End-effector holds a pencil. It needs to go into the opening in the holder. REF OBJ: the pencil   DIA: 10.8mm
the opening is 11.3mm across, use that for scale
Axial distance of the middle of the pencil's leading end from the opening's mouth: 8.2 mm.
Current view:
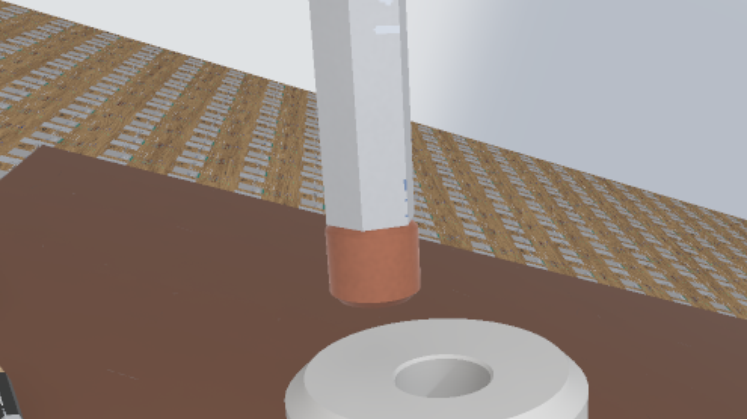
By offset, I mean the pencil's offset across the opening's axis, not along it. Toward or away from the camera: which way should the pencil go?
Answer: Toward the camera
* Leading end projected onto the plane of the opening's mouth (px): [379, 357]
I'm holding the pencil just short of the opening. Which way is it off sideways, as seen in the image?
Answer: Left.
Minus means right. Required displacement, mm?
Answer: -7.5 mm
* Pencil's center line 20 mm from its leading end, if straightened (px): [366, 128]
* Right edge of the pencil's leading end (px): [412, 293]
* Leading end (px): [376, 295]
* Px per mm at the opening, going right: 8.5
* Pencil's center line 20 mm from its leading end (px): [366, 128]
